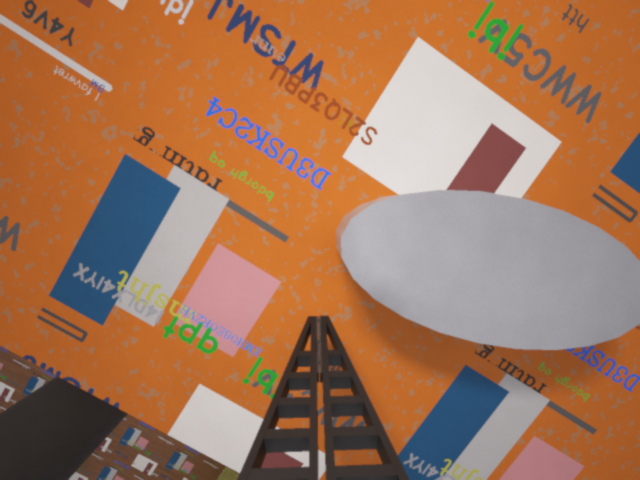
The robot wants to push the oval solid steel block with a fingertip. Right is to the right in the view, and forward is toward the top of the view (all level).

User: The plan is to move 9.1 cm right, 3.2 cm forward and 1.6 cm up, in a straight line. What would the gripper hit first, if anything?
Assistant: The oval solid steel block
